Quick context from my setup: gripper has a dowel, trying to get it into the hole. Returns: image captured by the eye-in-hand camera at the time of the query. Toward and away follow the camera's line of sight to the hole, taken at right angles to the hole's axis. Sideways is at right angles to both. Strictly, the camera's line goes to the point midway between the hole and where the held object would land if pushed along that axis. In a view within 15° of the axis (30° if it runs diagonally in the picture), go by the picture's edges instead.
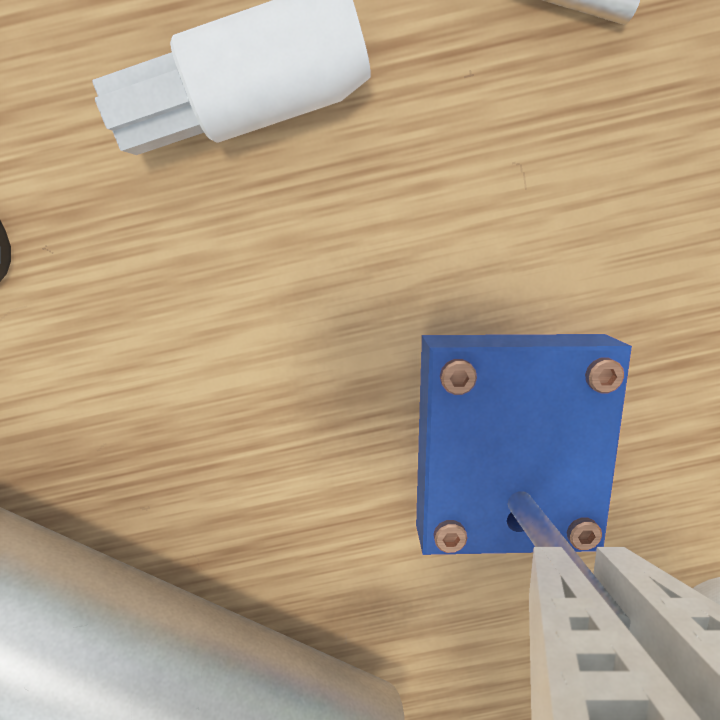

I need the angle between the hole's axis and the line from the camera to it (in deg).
37
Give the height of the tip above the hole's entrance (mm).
0.3
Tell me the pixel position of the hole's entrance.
[520, 520]
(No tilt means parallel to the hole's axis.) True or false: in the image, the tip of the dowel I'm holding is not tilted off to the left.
False
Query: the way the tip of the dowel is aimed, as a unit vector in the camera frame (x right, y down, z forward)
[-0.10, -0.26, 0.96]
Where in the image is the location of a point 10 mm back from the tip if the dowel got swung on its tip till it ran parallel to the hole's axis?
[536, 530]
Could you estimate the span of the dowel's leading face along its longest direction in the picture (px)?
25
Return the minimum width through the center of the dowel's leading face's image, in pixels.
21
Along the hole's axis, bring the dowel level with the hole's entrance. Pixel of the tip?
[519, 501]
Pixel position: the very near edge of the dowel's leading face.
[514, 493]
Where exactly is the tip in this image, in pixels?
[519, 502]
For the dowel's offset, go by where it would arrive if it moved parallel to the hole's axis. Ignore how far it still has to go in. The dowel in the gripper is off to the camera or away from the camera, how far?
To the camera, 4.1 mm.
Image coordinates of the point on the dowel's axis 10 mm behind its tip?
[540, 529]
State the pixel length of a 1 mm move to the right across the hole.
4.7
